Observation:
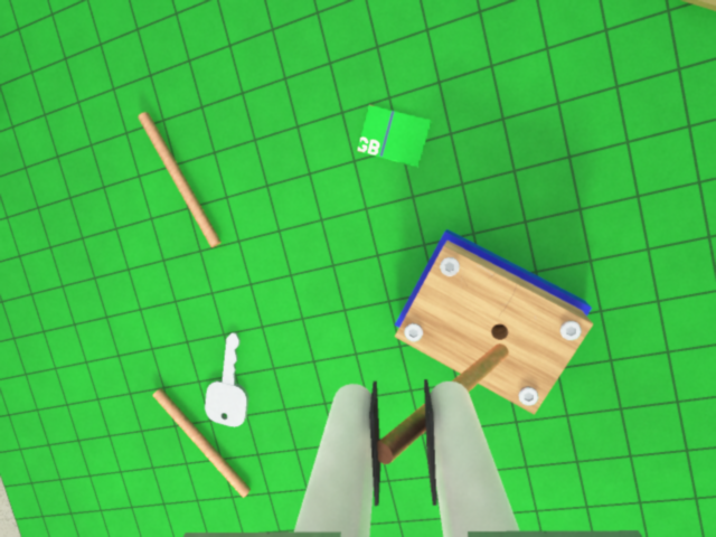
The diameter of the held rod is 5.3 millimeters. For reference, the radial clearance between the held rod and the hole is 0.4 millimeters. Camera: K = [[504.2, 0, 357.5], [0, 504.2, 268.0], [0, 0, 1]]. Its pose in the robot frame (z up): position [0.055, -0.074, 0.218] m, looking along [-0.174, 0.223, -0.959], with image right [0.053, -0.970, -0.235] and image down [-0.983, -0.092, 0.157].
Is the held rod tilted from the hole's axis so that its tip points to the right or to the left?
Right

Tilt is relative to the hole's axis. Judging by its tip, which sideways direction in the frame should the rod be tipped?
Left

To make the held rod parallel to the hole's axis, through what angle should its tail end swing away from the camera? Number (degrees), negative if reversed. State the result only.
-1

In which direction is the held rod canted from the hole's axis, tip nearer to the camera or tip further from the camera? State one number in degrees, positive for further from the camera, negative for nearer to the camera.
-1

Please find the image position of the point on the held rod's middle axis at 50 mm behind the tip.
(426, 415)

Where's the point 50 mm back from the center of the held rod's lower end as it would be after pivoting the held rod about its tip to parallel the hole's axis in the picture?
(508, 417)

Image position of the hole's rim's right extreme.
(508, 331)

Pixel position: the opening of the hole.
(499, 332)

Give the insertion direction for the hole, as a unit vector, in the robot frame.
[0.00, 0.00, -1.00]

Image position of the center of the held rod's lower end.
(501, 351)

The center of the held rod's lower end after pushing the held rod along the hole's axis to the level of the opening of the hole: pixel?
(499, 336)

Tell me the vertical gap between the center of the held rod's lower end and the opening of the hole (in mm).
18 mm

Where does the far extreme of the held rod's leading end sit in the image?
(502, 358)

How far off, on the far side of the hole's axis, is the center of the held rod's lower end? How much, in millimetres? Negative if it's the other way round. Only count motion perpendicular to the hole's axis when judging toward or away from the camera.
2

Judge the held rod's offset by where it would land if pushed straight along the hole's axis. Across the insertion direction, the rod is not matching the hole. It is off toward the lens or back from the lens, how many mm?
Back from the lens, 2 mm.

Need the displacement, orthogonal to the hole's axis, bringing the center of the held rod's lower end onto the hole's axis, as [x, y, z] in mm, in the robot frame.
[1.6, 0.0, 0.0]

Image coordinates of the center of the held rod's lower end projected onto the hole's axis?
(501, 346)
